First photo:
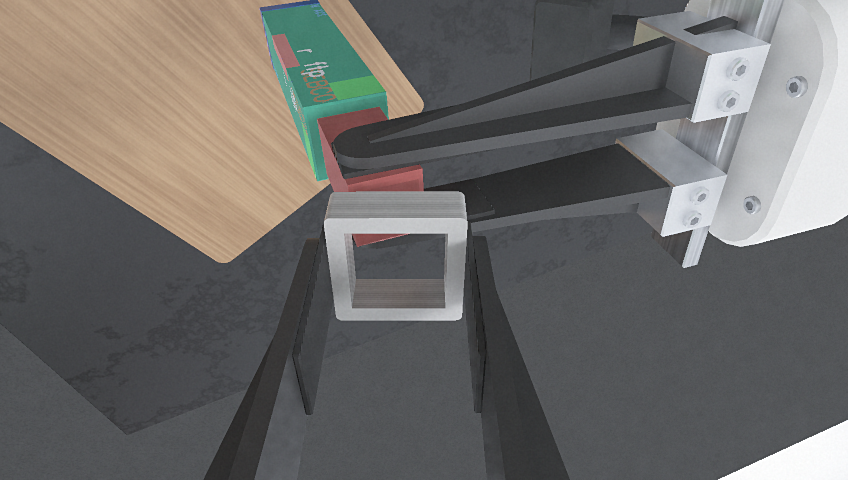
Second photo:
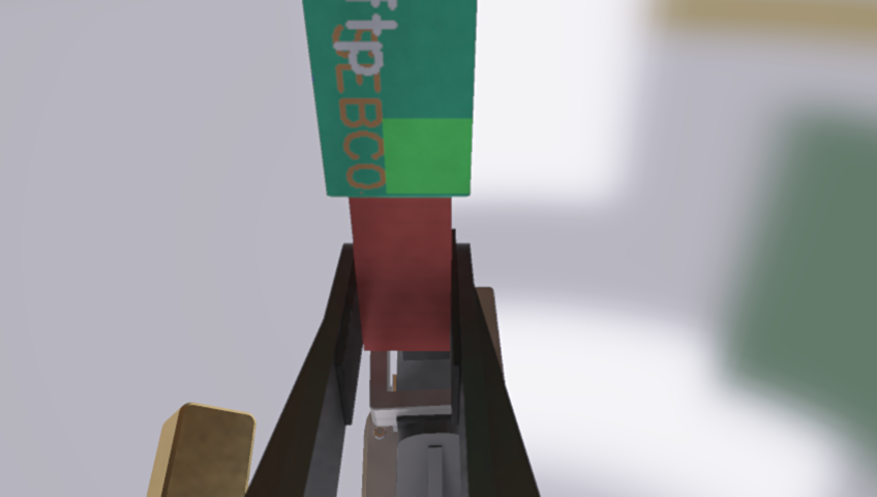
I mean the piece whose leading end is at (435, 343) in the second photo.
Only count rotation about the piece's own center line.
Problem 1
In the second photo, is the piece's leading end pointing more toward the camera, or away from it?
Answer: toward
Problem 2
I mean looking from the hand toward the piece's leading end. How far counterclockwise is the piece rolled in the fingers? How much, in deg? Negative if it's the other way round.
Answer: -1
